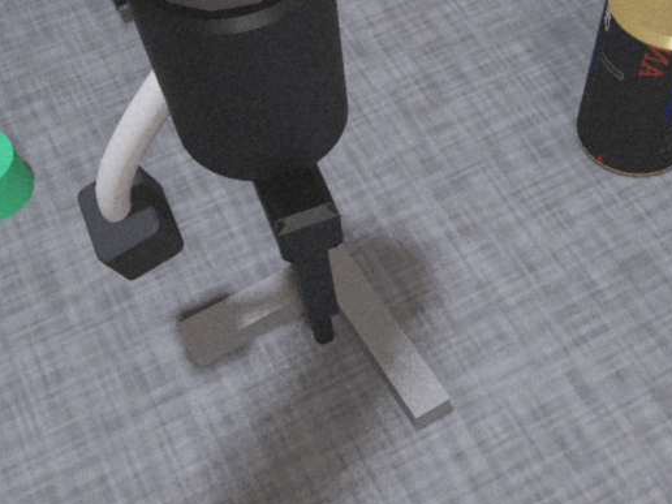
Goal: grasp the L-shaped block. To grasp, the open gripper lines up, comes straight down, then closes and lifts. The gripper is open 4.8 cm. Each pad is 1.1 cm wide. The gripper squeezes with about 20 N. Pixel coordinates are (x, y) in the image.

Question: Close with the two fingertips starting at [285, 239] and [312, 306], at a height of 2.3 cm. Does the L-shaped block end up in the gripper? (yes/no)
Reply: no
